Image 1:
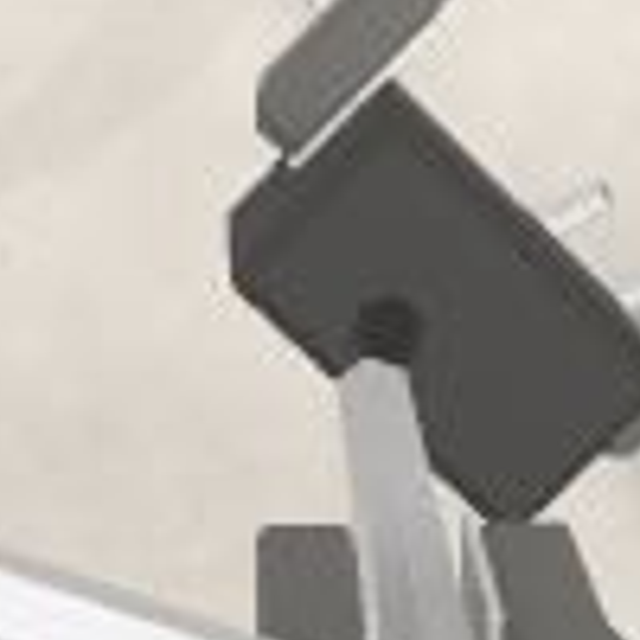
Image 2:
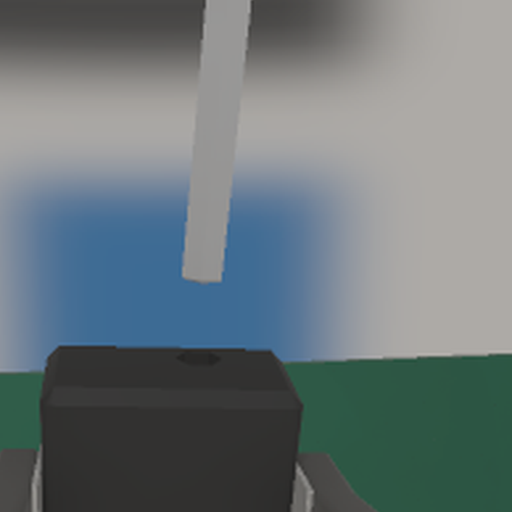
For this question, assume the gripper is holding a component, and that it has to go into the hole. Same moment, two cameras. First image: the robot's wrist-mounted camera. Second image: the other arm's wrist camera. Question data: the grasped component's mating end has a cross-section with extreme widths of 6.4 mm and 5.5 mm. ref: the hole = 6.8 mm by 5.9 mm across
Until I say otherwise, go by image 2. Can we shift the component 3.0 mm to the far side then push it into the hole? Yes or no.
No. That move goes the wrong way. Tilt the component's back end 2° left, pivoting on its tip. Roll it 23° clockwise, as seen from its back end. Shift the component 3.0 mm to the near side. Then guide it straight in.
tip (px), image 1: [372, 393]
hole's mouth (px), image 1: [387, 332]
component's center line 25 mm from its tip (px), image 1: [390, 488]
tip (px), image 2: [201, 278]
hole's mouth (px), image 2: [198, 358]
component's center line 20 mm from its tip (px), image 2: [216, 127]
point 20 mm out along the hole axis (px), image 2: [207, 215]
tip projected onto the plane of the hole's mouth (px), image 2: [197, 351]
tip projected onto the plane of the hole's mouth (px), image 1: [362, 356]
